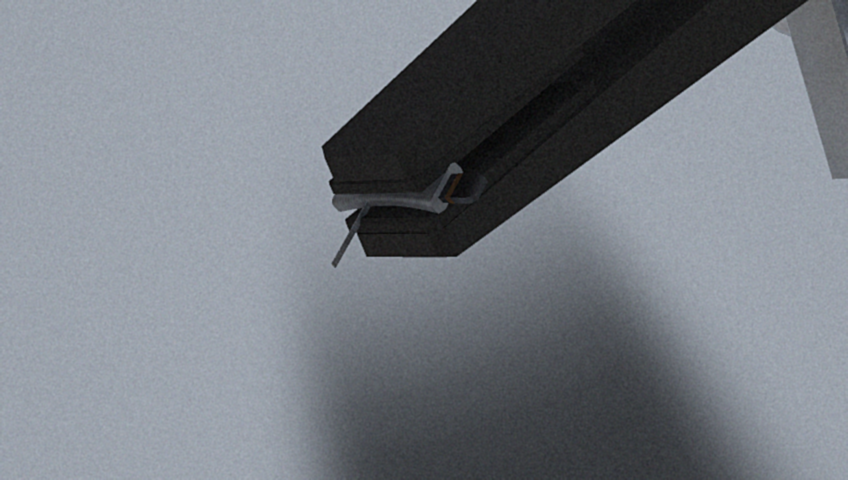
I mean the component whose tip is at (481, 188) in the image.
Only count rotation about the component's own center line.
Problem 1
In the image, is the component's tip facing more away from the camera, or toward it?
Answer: toward
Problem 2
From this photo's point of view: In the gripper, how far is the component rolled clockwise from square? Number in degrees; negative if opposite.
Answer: -23
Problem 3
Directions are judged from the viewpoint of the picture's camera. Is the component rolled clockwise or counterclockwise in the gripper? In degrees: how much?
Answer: counterclockwise, 23 degrees
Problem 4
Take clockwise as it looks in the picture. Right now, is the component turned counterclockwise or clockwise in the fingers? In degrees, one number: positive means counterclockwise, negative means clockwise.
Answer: 23
